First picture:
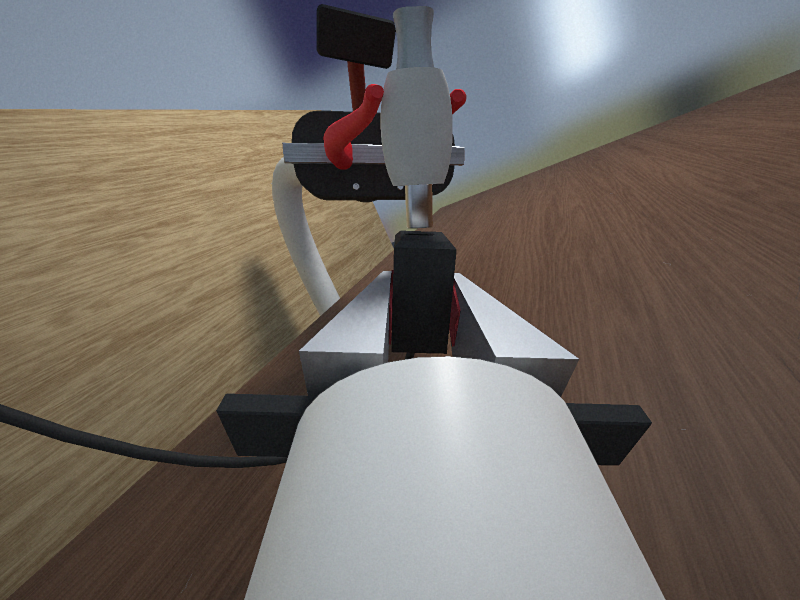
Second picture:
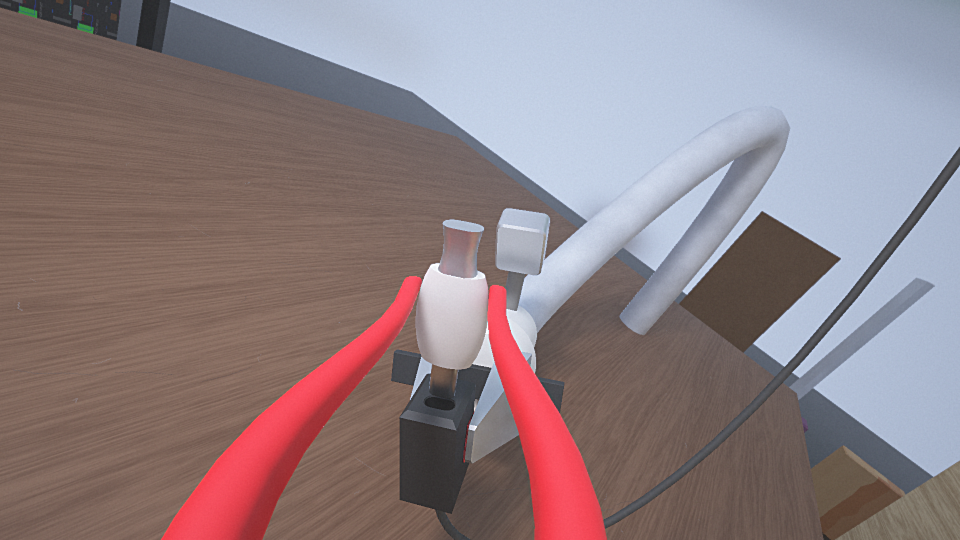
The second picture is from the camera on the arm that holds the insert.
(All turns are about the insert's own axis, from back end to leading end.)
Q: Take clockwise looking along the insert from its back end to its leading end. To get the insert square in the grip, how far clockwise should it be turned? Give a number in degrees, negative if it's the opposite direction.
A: -8.0
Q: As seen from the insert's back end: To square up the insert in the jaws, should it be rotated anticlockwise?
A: Yes
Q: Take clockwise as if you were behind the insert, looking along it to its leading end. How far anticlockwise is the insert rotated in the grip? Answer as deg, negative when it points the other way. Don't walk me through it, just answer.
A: -8.0
